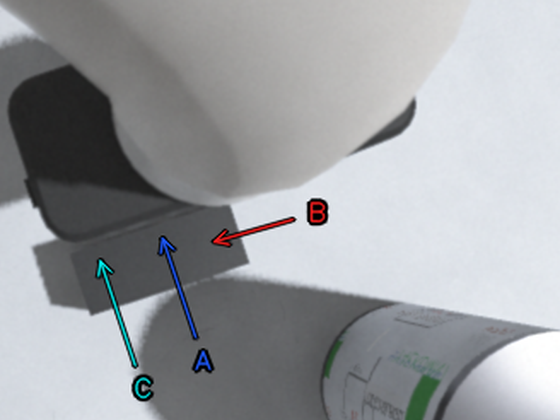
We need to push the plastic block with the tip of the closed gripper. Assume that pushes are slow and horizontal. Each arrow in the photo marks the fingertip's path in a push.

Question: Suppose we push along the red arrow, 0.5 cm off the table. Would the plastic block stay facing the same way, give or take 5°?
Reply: Yes.
